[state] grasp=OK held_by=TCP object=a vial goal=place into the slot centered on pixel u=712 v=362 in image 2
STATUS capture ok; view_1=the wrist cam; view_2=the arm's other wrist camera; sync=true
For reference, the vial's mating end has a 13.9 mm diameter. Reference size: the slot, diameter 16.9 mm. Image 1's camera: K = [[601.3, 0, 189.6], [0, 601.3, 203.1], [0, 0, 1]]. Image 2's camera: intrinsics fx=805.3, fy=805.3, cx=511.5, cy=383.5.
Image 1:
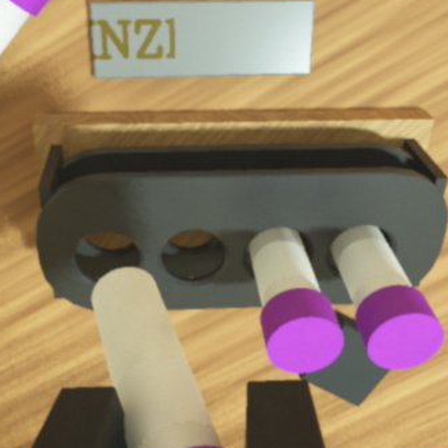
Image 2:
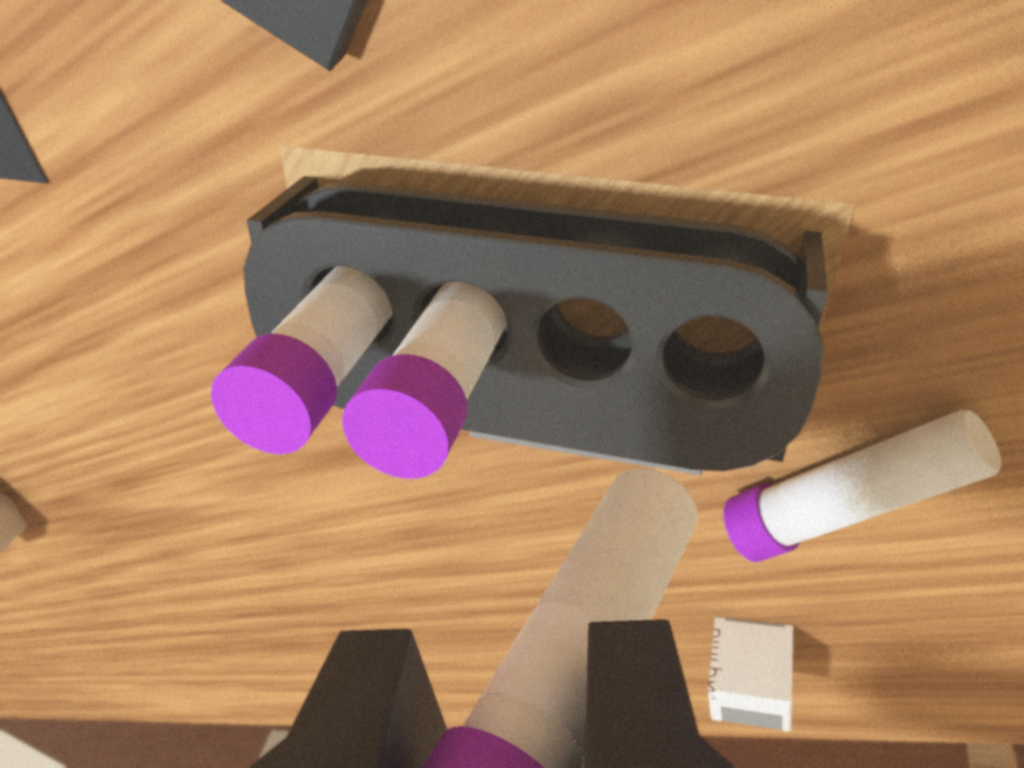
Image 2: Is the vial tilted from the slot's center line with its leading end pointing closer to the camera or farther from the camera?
Closer
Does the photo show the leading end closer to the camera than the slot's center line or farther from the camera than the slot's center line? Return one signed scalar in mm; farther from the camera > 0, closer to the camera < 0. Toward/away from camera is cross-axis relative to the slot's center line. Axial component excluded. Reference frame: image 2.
10.4
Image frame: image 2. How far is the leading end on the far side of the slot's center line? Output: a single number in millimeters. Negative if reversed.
10.4
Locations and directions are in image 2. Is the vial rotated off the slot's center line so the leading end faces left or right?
Right
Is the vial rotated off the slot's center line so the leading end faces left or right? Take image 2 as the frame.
Right
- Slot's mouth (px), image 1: (107, 261)
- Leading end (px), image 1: (123, 291)
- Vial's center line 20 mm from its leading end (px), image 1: (144, 355)
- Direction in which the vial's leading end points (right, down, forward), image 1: [-0.29, -0.47, 0.83]
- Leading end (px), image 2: (655, 500)
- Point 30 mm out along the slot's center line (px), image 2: (698, 479)
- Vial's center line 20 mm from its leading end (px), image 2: (603, 595)
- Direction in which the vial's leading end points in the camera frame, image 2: [0.47, -0.55, 0.69]
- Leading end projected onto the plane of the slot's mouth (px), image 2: (672, 406)
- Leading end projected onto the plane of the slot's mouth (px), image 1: (127, 227)
